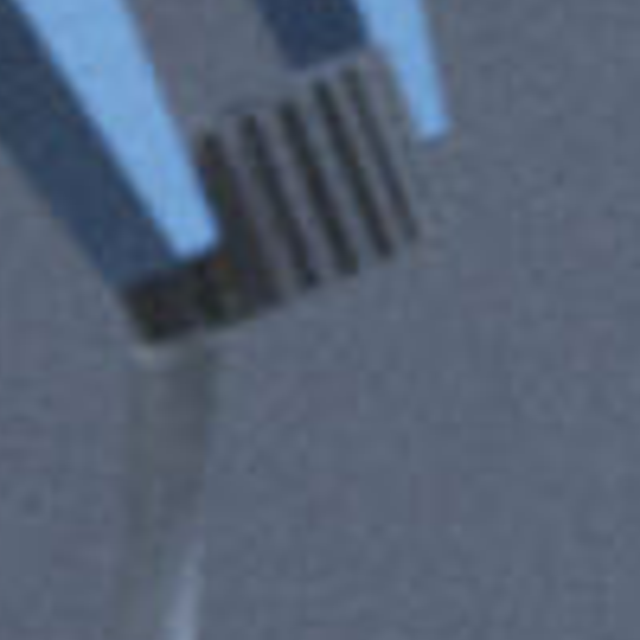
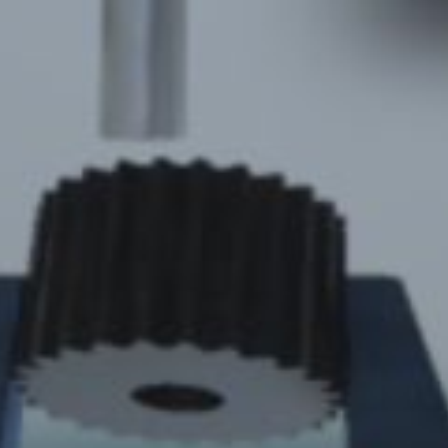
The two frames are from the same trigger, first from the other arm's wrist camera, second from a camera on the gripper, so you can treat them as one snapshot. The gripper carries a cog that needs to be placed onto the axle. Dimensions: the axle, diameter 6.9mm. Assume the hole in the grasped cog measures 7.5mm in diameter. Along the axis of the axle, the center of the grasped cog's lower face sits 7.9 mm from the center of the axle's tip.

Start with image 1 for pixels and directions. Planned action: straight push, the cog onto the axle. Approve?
No. Swing the cog's rear end 27° right and 16° towards the camera, pivoting on its leading end. Move the cog 8.8 mm left and 1.5 mm away from the camera. Then push it straight on.
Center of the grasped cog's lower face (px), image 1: (294, 279)
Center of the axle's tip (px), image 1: (176, 354)
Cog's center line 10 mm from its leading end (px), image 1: (247, 162)
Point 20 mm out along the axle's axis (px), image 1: (195, 120)
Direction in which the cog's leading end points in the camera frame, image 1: [0.40, 0.89, 0.19]
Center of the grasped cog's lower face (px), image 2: (192, 223)
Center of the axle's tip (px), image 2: (142, 136)
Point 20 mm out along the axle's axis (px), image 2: (139, 399)
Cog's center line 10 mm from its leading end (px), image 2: (182, 343)
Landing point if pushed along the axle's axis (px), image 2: (192, 127)
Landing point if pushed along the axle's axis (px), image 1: (284, 370)

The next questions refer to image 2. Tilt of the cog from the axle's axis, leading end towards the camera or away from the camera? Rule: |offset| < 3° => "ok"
Away

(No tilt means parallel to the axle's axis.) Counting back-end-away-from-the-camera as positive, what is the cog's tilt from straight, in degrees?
-31 degrees

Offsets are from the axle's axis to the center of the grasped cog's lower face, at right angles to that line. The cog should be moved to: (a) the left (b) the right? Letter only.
a
